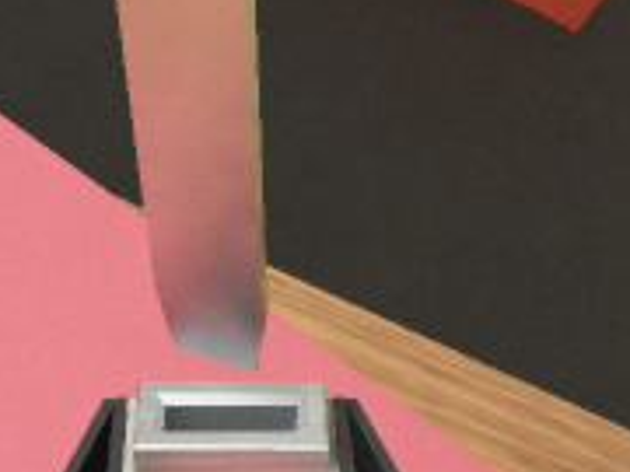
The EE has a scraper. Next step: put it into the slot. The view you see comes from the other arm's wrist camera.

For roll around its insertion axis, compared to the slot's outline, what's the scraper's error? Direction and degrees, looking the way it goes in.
Clockwise 27°
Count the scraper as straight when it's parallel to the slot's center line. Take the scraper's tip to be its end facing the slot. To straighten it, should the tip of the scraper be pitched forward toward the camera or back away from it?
The tip should be pitched forward toward the camera.
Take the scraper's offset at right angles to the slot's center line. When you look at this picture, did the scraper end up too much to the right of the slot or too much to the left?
left
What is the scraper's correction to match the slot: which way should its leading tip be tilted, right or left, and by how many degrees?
Left, 3 degrees
